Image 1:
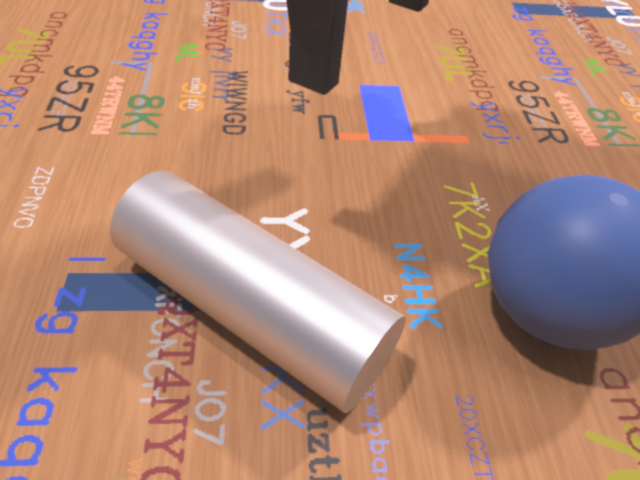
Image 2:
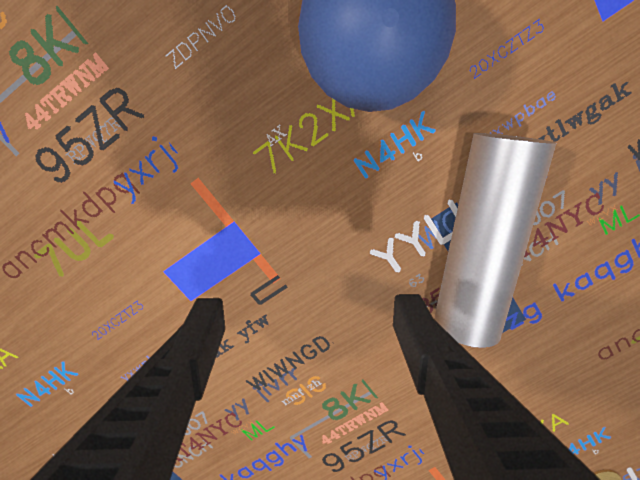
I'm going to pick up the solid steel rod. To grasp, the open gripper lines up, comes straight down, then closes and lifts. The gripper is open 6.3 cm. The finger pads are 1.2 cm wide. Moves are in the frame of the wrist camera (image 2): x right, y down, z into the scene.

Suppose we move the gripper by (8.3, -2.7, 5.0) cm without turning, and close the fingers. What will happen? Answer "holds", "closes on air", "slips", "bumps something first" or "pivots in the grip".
holds

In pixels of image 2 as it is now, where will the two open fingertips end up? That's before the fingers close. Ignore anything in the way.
(415, 240) and (540, 238)

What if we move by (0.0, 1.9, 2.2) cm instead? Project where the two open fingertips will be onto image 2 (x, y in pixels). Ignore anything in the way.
(236, 349) and (383, 346)

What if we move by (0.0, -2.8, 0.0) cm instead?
(224, 237) and (393, 235)

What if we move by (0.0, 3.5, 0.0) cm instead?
(224, 409) and (393, 405)
